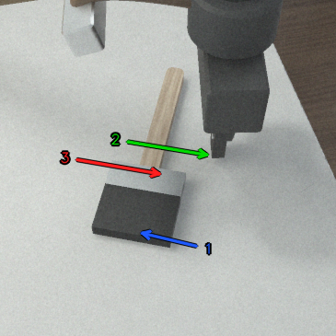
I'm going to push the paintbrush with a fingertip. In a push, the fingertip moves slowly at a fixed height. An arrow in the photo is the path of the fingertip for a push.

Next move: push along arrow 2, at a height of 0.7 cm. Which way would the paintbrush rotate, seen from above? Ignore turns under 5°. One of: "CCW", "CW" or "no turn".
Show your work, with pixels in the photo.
The push goes from (128, 141) to (206, 154).
In the photo, it goes mostly right.
The center of mass is at (148, 171).
The push's line passes above the center of mass.
Pushing right, above the center of mass, turns it clockwise.
Answer: CW
